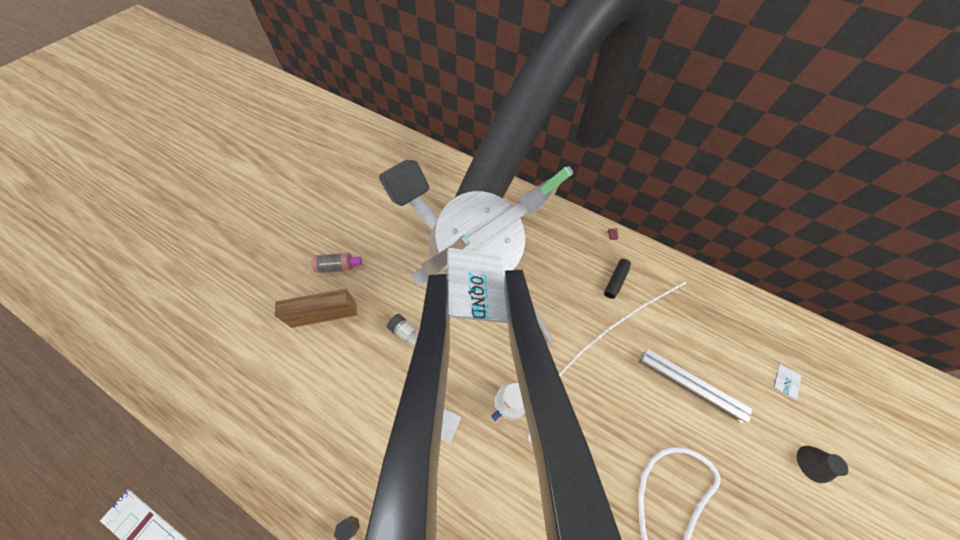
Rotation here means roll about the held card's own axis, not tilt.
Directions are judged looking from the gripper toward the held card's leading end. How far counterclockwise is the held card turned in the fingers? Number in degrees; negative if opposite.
-20
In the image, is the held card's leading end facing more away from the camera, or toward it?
Away
